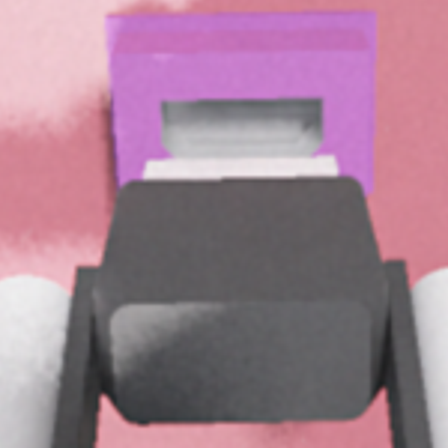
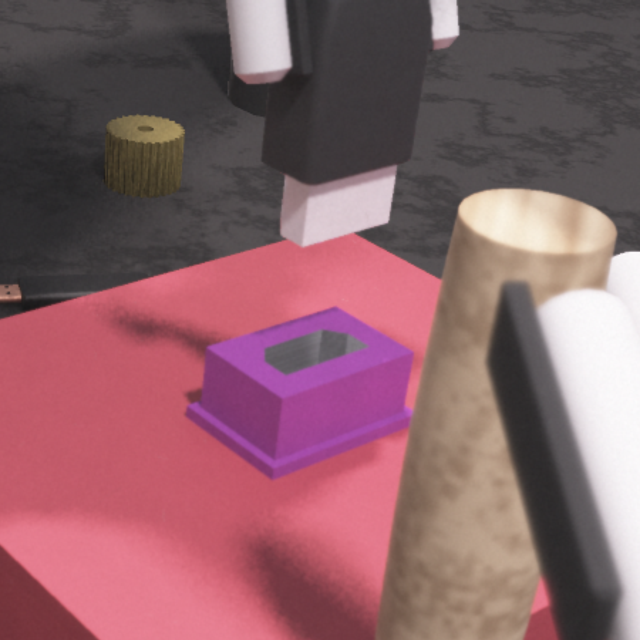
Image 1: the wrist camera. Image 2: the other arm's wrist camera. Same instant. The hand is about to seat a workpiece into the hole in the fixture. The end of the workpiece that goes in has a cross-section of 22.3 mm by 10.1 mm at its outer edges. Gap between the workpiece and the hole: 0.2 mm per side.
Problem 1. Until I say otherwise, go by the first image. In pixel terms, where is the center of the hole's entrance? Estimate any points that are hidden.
(242, 135)

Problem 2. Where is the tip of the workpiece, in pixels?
(242, 198)

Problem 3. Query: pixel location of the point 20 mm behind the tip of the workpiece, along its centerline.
(242, 259)

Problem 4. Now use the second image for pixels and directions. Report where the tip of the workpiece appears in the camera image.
(327, 225)

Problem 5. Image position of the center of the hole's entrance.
(310, 349)

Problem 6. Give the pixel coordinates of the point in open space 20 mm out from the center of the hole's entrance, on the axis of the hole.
(323, 259)

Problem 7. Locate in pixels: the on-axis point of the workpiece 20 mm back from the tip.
(341, 126)

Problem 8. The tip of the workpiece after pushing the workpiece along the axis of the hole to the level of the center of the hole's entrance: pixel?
(311, 349)

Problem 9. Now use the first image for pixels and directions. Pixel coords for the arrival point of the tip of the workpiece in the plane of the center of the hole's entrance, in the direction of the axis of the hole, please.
(242, 135)

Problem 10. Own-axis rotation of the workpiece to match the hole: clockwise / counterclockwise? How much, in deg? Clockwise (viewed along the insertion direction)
0 degrees

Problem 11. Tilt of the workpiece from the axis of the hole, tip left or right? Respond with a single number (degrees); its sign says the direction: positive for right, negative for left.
0

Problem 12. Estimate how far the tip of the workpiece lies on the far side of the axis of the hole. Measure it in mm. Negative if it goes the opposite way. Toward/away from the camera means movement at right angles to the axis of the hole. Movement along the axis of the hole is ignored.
0.0

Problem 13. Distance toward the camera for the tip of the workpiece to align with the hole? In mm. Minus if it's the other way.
0.0

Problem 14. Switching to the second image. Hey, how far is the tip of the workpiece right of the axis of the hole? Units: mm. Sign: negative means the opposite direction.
0.1

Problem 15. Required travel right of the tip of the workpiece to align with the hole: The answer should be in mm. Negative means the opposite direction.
-0.1
